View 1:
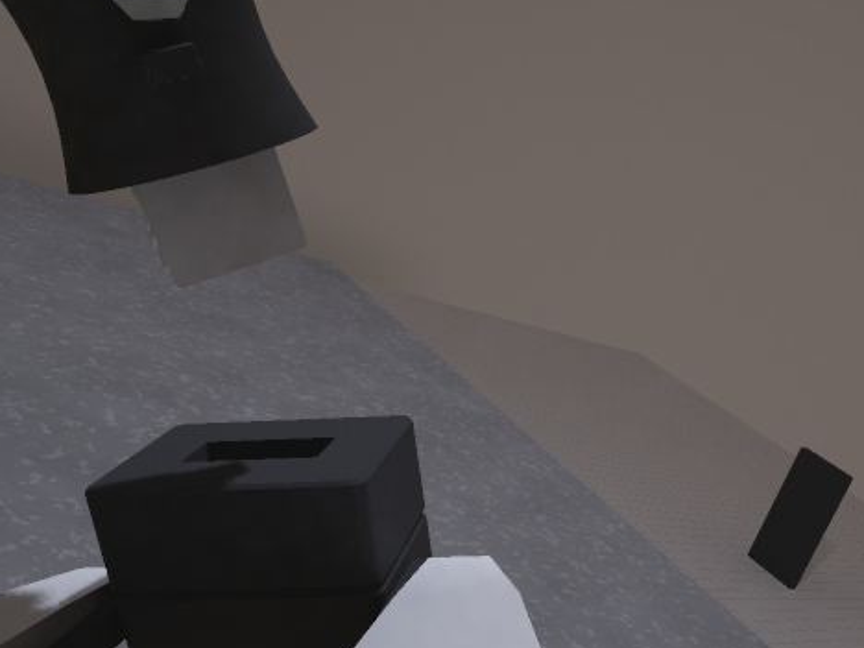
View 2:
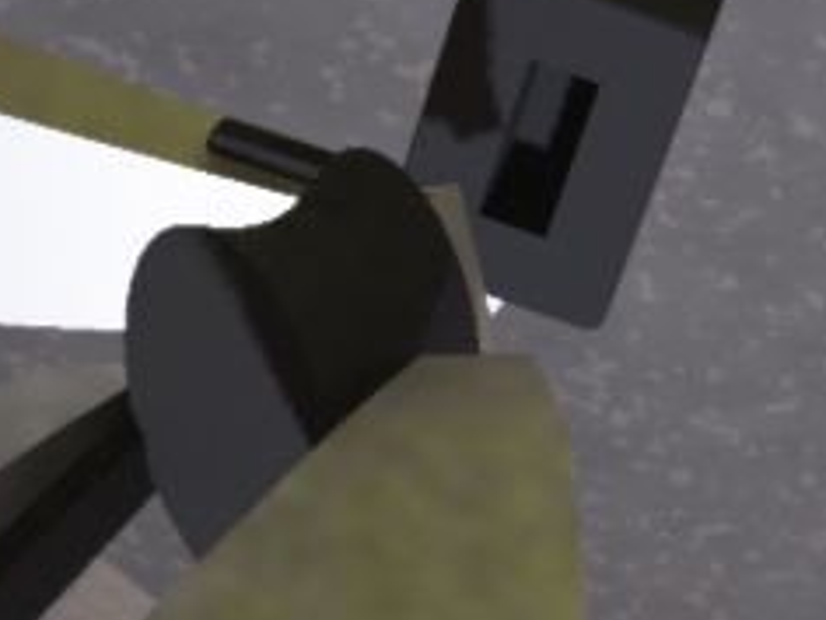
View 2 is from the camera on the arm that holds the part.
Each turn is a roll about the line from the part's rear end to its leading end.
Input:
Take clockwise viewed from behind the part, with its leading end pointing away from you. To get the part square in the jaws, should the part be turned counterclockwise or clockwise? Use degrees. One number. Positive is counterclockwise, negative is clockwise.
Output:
-9
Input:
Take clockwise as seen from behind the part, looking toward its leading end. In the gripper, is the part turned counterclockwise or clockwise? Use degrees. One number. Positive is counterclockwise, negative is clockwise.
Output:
9
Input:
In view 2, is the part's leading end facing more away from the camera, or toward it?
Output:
Away
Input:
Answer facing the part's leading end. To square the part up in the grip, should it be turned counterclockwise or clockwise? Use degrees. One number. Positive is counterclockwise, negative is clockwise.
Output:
9
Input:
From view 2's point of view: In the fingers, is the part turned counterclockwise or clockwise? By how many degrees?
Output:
Counterclockwise, 9°
